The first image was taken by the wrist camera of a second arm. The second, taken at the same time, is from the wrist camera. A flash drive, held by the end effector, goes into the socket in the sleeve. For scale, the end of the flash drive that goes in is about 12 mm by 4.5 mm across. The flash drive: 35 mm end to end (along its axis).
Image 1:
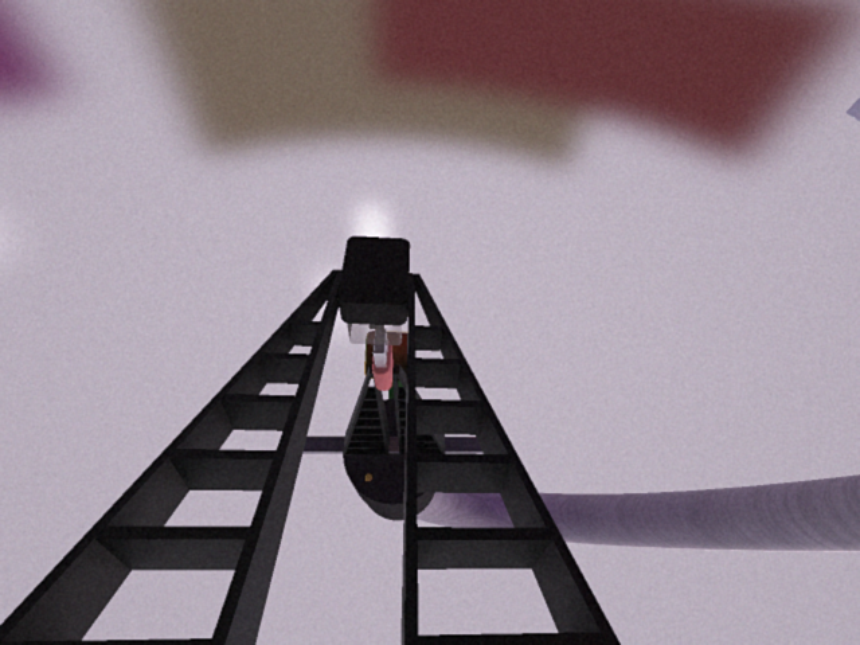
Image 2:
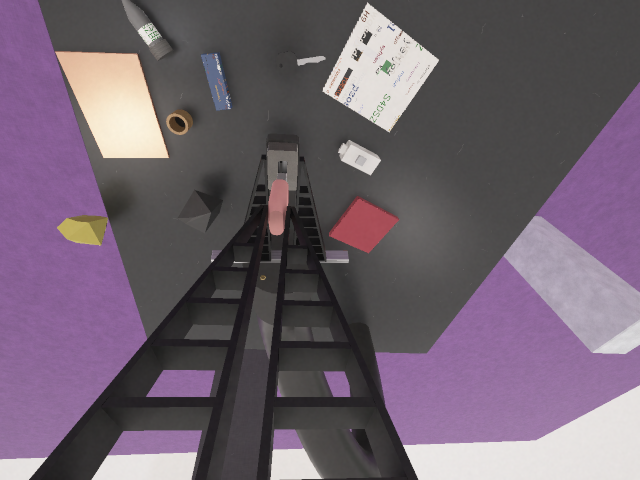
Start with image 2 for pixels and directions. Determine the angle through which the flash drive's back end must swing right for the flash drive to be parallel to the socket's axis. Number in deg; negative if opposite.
3
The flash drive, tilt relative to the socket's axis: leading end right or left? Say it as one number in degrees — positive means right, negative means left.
3
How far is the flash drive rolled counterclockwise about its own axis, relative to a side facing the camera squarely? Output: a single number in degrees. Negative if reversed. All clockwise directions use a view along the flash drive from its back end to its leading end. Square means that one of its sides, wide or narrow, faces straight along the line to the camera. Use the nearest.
7
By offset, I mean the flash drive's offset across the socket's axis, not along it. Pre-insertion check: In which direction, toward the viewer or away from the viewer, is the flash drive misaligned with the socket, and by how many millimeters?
Toward the viewer, 3.4 mm
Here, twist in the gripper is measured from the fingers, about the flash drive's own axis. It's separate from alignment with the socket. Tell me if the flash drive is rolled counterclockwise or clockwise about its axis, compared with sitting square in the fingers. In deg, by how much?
0°
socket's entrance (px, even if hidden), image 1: (377, 314)
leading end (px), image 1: (379, 340)
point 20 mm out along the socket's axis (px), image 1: (379, 344)
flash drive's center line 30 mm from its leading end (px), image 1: (384, 374)
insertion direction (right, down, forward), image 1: [0.08, -0.60, -0.79]
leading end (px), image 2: (282, 183)
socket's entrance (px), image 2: (282, 171)
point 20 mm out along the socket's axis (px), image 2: (282, 188)
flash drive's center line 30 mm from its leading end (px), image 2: (277, 217)
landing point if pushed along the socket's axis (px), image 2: (282, 165)
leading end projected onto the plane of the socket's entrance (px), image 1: (378, 306)
